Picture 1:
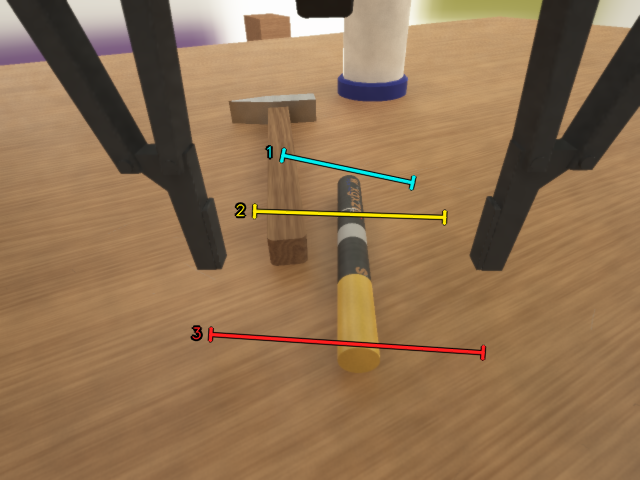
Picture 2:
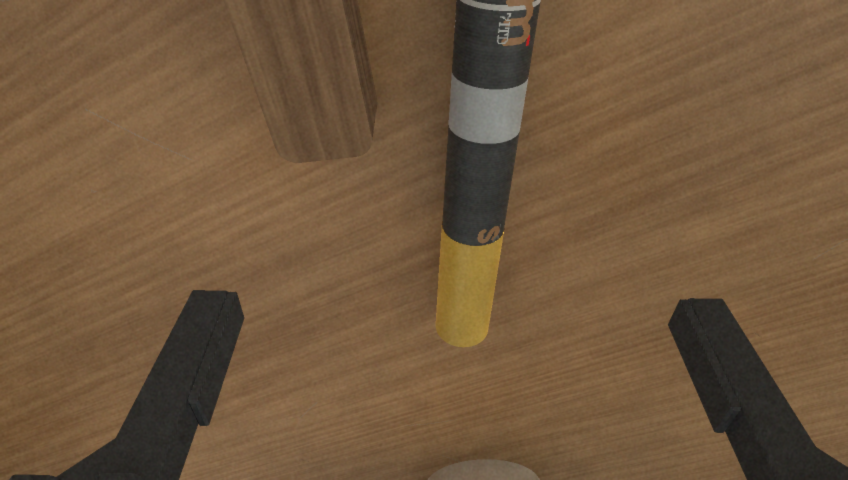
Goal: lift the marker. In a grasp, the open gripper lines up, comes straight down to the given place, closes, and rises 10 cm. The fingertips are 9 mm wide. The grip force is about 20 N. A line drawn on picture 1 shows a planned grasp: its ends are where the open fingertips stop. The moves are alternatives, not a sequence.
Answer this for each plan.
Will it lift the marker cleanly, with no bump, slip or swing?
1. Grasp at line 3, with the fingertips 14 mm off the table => No
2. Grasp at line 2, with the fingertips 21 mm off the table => No
